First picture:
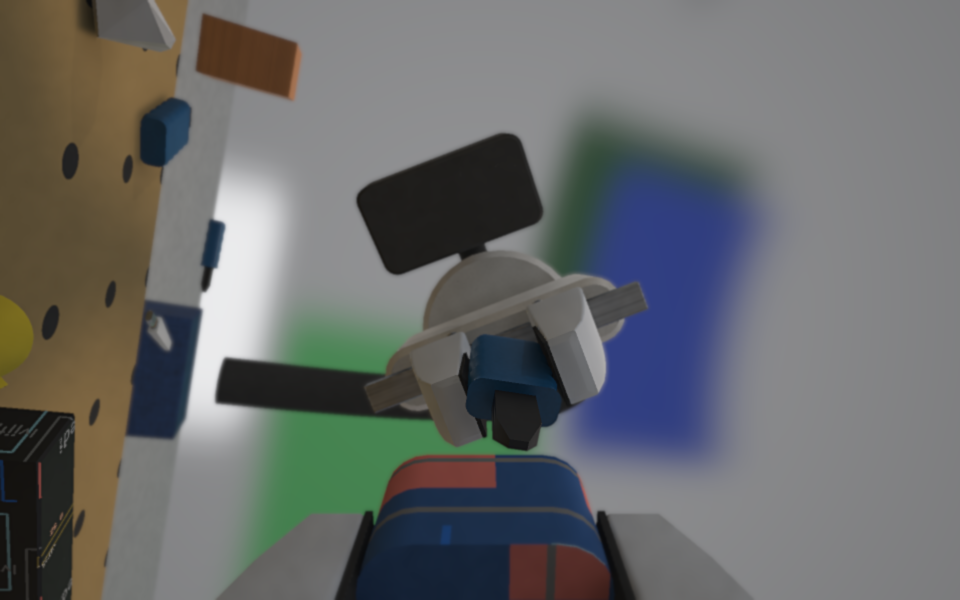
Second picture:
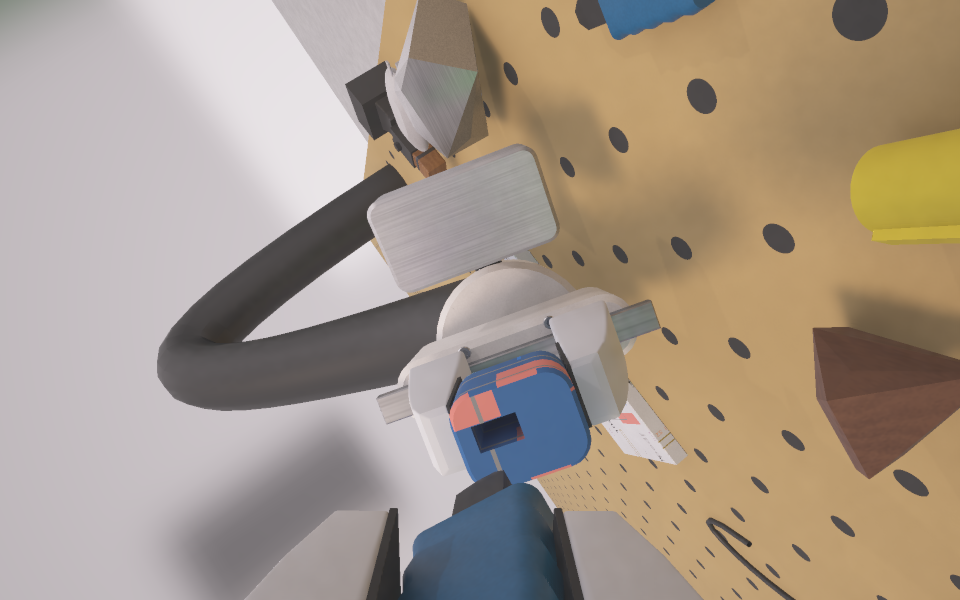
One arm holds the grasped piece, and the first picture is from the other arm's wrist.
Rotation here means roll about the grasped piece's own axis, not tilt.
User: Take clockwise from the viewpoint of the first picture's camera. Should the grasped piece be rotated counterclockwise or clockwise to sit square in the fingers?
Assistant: counterclockwise
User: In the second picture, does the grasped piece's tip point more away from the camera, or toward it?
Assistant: away
